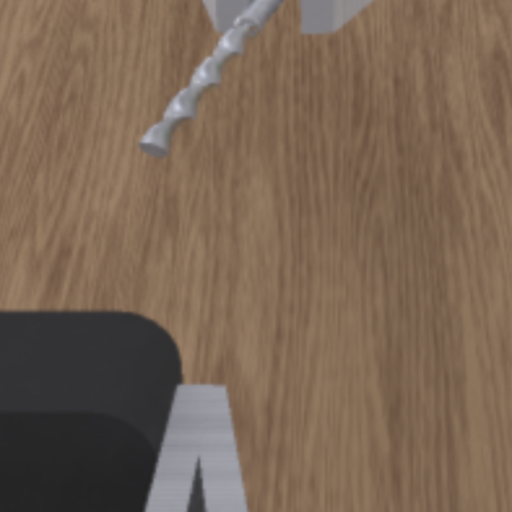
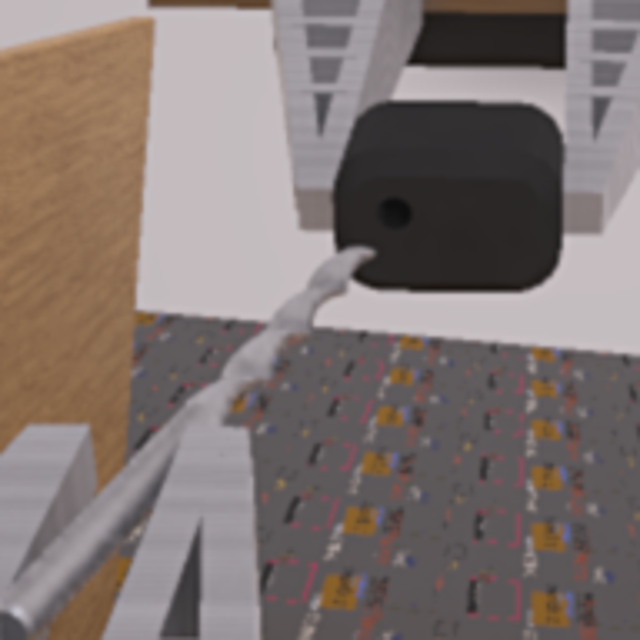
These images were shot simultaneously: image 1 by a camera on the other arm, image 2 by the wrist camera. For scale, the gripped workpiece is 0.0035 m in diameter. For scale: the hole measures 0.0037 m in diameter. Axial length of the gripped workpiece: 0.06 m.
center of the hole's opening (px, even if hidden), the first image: (112, 355)
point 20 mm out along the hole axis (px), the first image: (143, 245)
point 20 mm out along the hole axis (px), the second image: (373, 298)

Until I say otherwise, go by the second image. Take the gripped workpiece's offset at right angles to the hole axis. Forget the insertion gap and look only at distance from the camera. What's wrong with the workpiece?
Too close to the camera.

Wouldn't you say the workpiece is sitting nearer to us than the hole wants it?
Yes
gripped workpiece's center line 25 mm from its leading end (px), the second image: (244, 375)
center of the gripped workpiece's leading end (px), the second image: (357, 254)

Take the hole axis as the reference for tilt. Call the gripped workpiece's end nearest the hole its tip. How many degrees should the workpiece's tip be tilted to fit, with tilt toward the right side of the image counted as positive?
-14°

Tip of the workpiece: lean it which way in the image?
Left
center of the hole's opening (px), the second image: (394, 213)
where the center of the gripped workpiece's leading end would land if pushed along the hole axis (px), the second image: (387, 144)
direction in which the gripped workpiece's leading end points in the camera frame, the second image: [0.23, -0.31, 0.92]
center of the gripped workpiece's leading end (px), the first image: (152, 150)
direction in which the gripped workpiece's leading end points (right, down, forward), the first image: [-0.23, 0.48, -0.85]
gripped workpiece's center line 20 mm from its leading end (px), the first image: (213, 70)
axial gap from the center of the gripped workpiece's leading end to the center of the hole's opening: 27 mm
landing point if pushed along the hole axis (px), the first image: (110, 283)

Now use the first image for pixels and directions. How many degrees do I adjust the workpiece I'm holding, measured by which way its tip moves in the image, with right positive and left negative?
12°

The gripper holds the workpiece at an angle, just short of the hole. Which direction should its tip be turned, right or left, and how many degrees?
Right, 12 degrees
